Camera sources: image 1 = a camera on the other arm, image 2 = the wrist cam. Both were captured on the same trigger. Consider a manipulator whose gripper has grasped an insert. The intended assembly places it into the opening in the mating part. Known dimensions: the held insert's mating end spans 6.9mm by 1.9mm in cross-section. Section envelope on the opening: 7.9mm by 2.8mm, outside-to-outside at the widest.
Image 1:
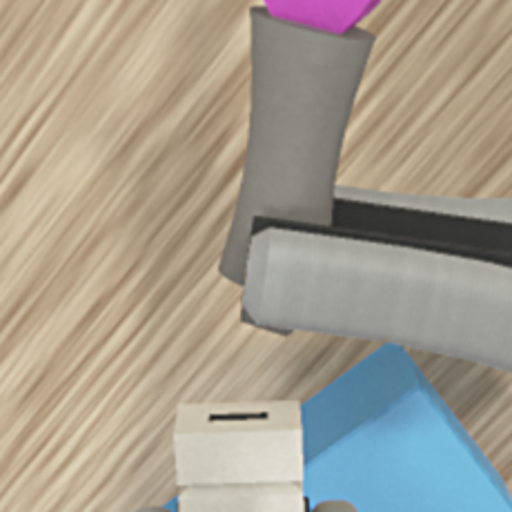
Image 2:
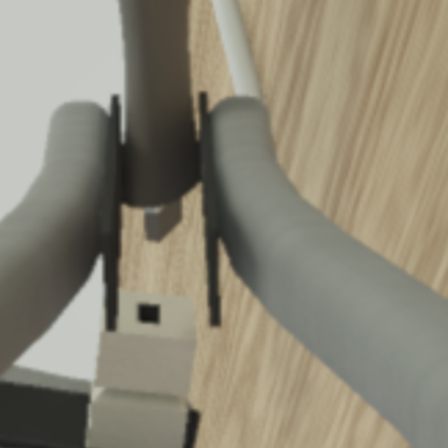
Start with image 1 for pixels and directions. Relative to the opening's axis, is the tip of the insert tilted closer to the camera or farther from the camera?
farther
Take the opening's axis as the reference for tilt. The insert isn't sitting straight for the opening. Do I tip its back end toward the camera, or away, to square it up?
Away
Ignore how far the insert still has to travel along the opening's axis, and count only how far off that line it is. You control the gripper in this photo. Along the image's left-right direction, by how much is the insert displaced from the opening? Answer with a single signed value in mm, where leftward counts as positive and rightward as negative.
-4 mm
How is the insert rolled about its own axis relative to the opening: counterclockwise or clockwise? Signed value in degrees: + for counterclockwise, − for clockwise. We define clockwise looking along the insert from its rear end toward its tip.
-24
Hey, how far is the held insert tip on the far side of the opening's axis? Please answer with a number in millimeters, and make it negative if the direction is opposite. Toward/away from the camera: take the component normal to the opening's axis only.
0
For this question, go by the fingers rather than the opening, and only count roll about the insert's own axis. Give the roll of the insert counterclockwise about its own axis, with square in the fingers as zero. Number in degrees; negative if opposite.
-24
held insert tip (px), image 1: (266, 327)
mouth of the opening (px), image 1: (238, 416)
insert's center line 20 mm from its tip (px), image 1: (289, 174)
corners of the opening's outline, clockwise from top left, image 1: (209, 414), (267, 412), (267, 419), (208, 421)
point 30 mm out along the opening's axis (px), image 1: (226, 184)
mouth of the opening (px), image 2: (148, 313)
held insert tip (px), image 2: (164, 230)
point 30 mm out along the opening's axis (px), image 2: (177, 75)
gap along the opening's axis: 12 mm
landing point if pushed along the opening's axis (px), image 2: (152, 324)
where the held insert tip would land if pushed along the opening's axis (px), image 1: (269, 414)
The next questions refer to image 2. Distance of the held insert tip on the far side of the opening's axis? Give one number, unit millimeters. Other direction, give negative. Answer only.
-4
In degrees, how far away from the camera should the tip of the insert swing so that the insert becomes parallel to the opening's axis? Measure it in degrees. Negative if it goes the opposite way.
-10
